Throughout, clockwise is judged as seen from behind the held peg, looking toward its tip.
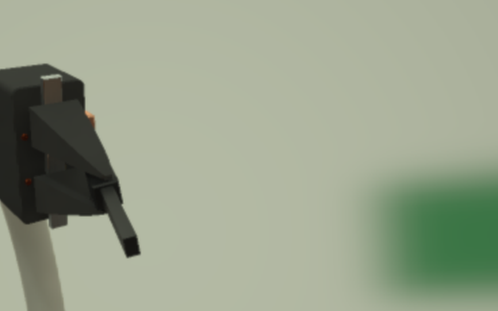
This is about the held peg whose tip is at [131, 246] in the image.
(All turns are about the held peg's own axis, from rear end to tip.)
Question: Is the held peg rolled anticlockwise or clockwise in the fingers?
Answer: Clockwise
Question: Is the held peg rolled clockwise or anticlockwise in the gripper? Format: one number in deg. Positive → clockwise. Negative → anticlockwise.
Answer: 11
